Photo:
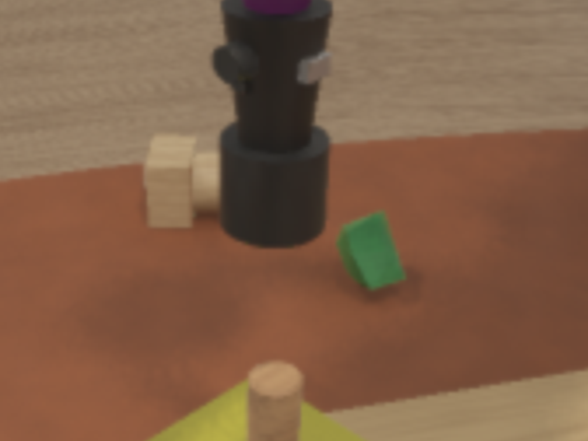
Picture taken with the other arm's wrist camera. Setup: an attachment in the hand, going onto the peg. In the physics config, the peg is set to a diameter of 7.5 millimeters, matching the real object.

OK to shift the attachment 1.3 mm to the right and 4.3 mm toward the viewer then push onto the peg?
Yes. It's already straight, so go ahead.

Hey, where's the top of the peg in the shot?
(276, 375)

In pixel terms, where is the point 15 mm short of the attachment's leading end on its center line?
(275, 114)

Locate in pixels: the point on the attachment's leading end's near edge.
(271, 250)

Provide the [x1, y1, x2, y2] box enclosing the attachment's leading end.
[219, 198, 325, 250]

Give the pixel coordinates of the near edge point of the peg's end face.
(275, 390)

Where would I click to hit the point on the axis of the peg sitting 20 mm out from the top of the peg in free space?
(281, 247)

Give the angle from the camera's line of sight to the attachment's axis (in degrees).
60.4
